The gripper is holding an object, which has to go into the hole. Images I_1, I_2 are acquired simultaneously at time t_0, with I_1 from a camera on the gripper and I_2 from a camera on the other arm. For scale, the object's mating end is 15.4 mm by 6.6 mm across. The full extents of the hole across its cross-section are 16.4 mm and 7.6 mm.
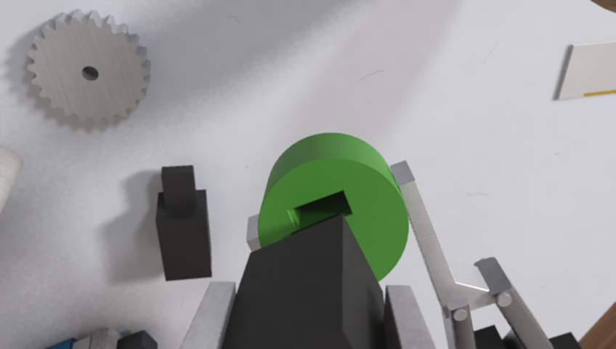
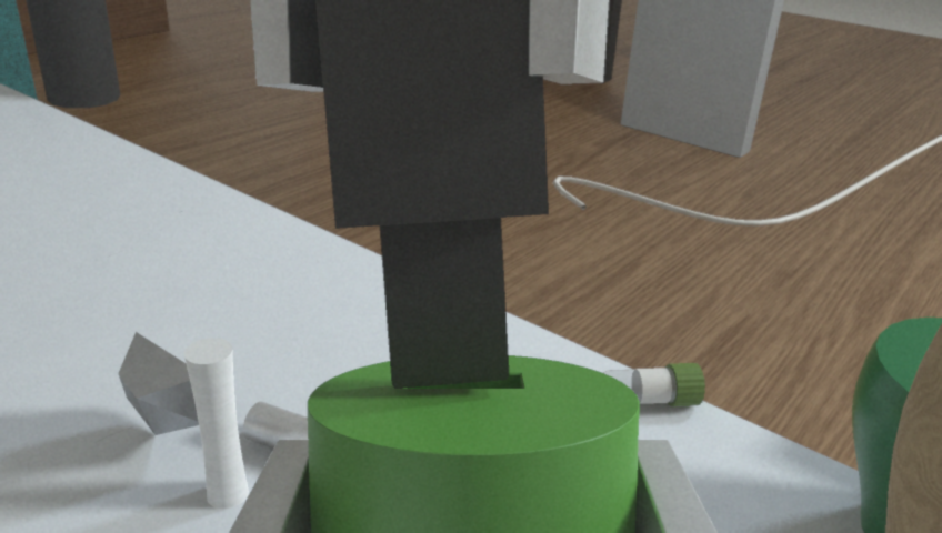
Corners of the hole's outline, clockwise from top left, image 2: (406, 373), (519, 373), (523, 388), (402, 388)
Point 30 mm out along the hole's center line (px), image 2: (462, 164)
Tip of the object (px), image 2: (449, 377)
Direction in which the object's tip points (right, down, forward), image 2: [0.06, 0.98, 0.17]
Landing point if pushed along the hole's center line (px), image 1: (320, 228)
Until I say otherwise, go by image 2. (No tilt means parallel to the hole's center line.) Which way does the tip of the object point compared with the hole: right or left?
Right
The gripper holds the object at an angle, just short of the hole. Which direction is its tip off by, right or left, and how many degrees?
Right, 3 degrees
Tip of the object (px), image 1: (320, 231)
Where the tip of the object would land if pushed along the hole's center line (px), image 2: (449, 390)
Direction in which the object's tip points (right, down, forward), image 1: [0.06, -0.36, 0.93]
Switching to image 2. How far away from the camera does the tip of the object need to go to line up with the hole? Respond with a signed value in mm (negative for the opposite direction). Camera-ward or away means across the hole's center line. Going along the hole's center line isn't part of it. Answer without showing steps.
+4.7
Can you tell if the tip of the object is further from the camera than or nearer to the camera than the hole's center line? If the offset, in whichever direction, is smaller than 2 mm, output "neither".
Nearer
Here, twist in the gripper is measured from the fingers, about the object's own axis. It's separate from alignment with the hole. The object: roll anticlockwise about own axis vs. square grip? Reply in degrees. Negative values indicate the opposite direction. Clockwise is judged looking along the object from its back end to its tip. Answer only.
+27
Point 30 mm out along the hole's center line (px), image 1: (321, 262)
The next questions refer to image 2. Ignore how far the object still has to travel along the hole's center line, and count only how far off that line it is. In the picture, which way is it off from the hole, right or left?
left
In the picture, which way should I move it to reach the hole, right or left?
right
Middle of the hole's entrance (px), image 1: (320, 212)
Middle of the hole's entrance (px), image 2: (463, 380)
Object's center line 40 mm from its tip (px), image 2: (429, 71)
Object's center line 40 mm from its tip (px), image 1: (312, 316)
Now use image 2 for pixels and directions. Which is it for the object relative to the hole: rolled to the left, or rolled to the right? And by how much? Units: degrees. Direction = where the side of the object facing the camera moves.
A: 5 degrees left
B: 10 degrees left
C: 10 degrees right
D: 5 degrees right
D
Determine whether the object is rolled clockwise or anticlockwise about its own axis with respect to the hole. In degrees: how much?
Anticlockwise, 5 degrees
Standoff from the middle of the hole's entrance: 1.8 mm
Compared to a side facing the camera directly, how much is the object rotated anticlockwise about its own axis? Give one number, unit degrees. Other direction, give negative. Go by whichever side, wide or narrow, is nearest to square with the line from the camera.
+2
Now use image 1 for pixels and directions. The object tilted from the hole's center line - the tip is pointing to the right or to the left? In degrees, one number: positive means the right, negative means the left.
+3
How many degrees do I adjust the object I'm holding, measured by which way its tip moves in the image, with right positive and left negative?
-3°
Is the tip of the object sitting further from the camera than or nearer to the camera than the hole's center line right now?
Further
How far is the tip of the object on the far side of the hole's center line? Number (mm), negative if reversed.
+5.1
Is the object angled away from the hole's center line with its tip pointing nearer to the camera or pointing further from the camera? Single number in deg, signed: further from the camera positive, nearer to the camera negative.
-2
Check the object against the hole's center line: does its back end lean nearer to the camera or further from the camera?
Further
